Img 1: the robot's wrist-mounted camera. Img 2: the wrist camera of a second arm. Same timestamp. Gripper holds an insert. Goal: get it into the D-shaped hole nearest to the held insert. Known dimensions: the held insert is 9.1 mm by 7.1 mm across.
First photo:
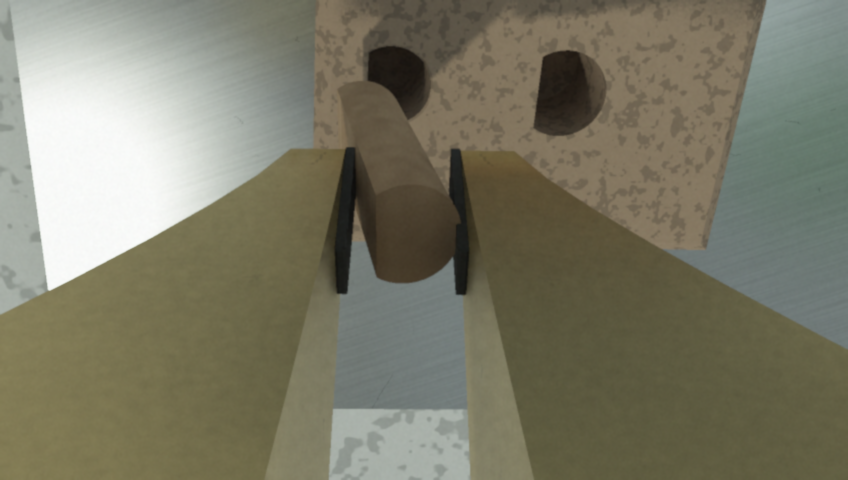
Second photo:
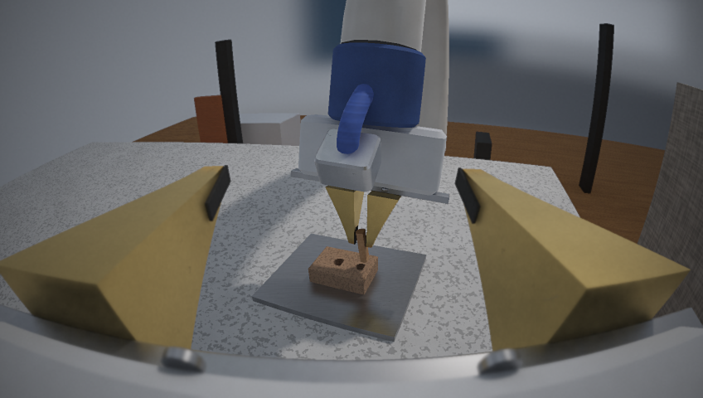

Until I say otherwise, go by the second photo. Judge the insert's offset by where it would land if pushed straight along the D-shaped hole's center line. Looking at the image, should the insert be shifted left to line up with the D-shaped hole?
Yes
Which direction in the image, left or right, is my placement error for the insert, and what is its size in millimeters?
Right, 4.0 mm
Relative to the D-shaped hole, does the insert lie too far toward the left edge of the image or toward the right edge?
It lies too far toward the right edge.
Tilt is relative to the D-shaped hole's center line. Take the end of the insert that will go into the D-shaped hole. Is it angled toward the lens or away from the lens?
Toward the lens
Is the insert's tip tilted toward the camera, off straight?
Yes.
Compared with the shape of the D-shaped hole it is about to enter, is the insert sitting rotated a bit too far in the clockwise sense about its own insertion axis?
No
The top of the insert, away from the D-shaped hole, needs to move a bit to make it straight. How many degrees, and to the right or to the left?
6.1° to the right
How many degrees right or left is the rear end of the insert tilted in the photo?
6.1° left.
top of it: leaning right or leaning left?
left
